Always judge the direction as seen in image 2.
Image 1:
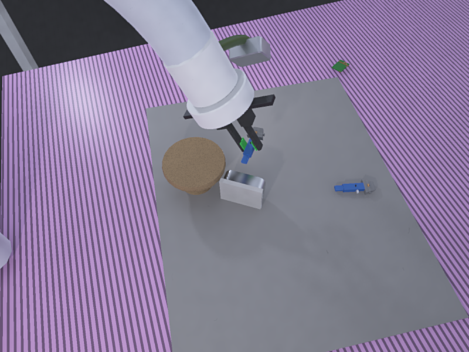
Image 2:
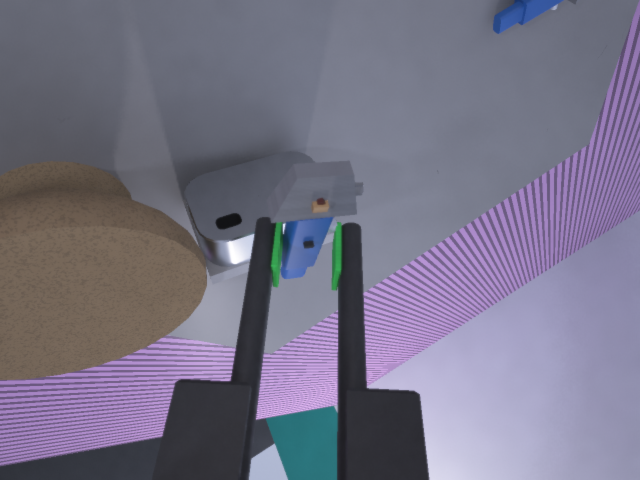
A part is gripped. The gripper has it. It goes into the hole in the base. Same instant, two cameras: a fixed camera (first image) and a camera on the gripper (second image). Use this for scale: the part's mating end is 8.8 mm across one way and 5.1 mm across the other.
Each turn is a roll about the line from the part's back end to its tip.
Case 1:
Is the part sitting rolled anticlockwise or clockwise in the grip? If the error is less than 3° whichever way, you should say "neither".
anticlockwise
